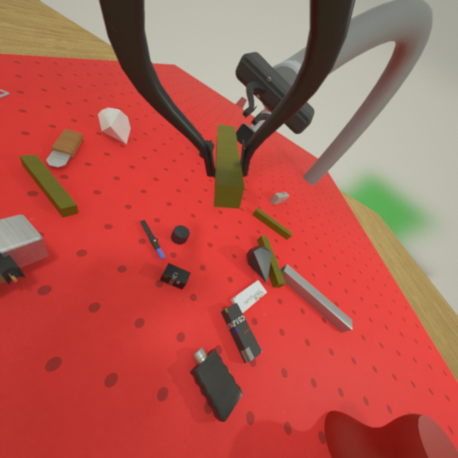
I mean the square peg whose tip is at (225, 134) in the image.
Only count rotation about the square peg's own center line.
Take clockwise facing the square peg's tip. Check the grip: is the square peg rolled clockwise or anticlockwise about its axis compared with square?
anticlockwise
